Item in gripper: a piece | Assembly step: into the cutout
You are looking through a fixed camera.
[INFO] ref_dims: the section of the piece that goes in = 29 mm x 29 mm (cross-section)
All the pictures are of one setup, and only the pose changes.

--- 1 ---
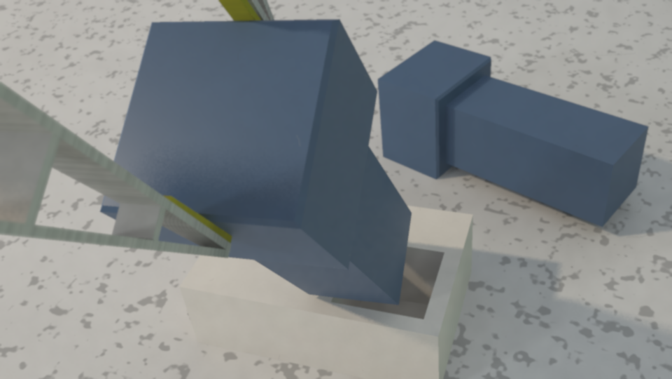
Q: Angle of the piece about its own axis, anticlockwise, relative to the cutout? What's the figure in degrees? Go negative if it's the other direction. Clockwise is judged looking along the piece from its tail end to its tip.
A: 3
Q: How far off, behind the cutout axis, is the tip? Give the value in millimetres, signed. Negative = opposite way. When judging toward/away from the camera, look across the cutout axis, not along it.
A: 1
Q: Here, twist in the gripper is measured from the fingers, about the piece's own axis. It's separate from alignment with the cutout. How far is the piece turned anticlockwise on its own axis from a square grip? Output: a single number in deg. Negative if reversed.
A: 0
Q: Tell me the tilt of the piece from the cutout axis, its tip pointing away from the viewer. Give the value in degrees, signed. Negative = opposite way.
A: 30
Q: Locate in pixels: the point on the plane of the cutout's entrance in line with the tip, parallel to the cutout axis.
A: [362, 277]

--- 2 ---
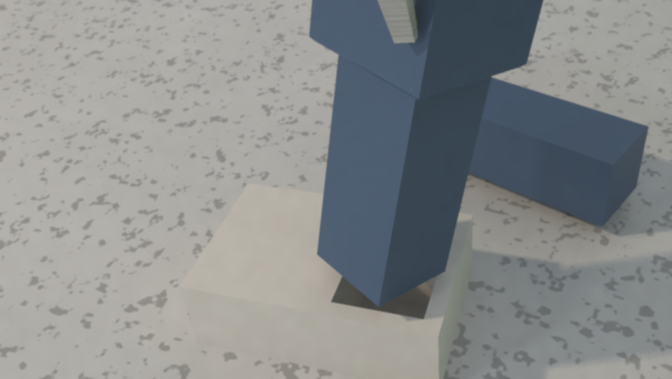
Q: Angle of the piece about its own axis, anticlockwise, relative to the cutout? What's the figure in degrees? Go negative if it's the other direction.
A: -31
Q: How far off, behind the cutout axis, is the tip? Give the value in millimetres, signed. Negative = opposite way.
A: 1
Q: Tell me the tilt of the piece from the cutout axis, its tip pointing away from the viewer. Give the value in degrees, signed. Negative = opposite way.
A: -5
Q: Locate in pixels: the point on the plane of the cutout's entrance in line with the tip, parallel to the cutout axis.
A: [381, 274]

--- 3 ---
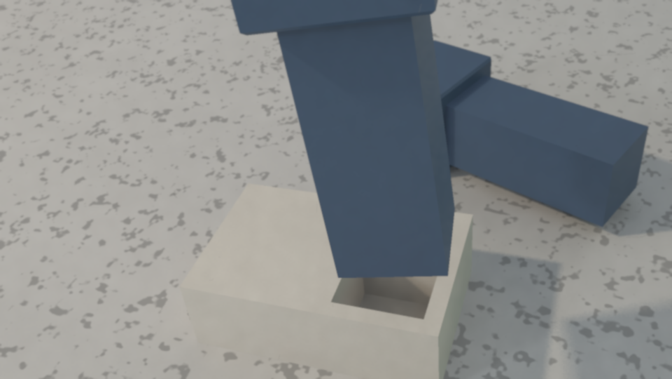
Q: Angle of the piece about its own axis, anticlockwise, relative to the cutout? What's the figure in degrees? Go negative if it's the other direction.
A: 8
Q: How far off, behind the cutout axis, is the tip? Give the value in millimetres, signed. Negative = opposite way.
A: -17
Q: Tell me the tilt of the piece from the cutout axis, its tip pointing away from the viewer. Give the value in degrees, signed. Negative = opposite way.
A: -5
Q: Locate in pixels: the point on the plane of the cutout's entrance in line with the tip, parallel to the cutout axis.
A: [403, 316]

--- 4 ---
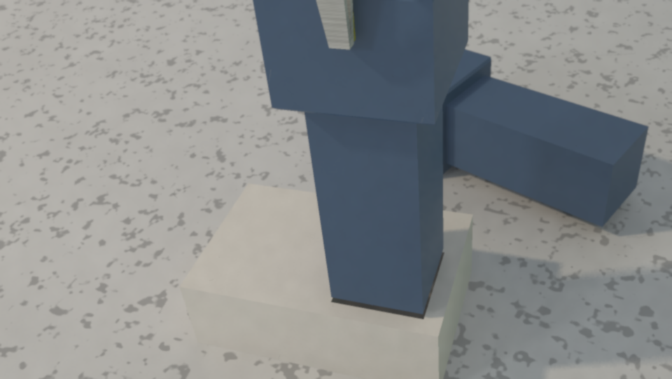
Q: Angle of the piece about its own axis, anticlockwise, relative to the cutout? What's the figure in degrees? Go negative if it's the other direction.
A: 0
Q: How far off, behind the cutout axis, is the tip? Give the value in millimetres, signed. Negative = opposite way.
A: 0
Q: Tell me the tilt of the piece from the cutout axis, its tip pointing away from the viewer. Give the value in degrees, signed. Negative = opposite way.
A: 0
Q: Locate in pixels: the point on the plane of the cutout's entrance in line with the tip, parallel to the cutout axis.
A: [389, 276]

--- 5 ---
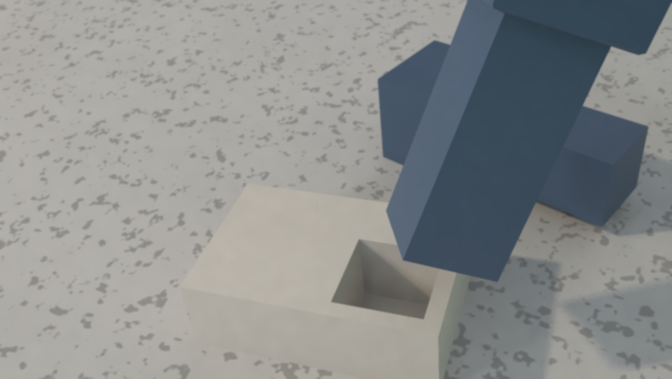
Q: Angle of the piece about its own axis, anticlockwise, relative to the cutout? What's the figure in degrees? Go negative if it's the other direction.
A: 23
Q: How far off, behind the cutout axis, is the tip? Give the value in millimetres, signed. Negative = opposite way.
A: -5
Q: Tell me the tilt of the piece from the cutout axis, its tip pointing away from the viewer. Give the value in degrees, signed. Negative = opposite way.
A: -16
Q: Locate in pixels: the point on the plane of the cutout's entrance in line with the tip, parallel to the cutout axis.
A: [439, 287]

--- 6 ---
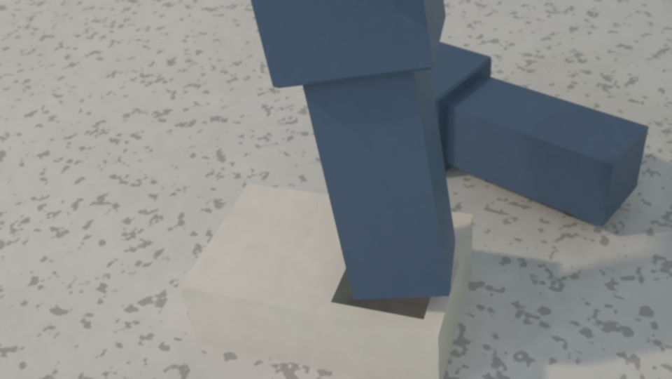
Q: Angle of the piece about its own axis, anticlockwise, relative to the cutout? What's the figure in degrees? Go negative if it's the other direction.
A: 8
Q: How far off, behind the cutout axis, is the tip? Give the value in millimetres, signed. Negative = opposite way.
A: -2
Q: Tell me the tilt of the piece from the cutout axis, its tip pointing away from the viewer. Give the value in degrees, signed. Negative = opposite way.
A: -10
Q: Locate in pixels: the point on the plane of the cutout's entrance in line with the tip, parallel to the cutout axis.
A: [406, 279]

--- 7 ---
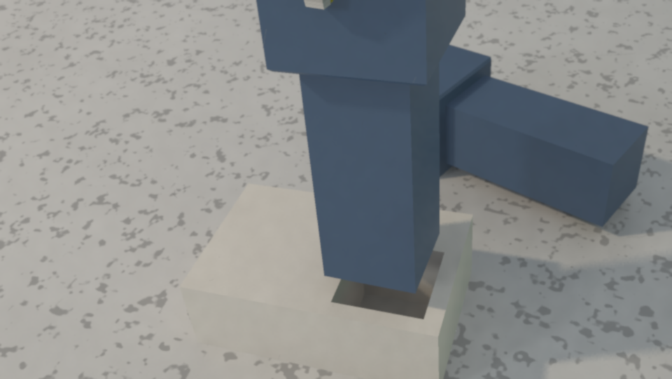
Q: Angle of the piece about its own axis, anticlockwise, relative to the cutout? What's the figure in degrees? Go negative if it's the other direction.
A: -2
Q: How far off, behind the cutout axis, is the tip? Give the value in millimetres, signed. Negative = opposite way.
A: 2
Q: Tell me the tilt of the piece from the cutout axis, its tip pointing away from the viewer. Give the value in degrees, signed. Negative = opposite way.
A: -3
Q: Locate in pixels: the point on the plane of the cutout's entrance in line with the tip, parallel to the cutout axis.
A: [384, 271]

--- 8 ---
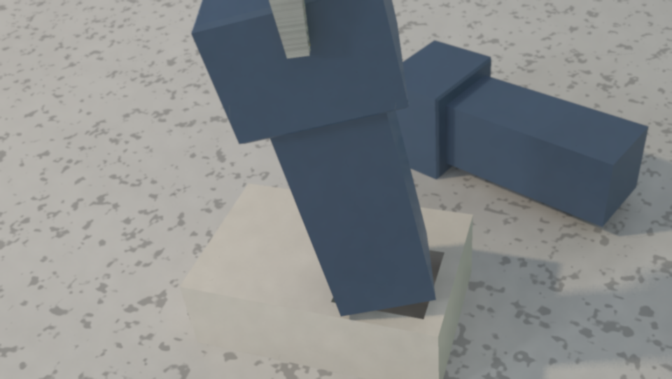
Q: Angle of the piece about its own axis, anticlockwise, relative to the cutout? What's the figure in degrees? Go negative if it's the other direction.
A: 18
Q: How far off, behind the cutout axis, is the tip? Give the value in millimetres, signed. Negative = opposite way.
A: -3
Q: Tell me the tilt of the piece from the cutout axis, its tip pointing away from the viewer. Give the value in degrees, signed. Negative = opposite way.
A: 1
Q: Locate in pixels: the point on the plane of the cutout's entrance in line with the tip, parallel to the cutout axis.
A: [386, 283]
